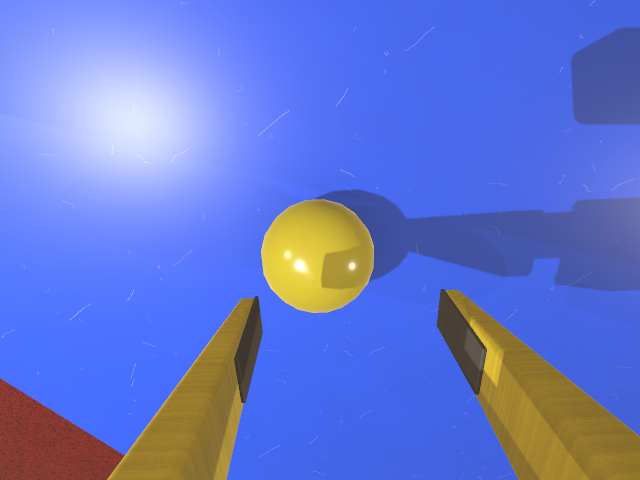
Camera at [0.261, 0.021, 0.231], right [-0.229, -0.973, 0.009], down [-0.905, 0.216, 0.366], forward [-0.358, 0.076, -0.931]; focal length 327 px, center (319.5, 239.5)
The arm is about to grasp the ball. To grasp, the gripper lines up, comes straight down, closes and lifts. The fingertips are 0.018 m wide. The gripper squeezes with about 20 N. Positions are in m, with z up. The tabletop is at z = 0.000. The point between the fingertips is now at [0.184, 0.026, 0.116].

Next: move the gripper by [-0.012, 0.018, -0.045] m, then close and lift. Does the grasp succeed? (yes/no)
no

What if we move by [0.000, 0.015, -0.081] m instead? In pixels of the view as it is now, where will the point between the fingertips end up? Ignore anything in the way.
[314, 244]

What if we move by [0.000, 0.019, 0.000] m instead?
[305, 319]
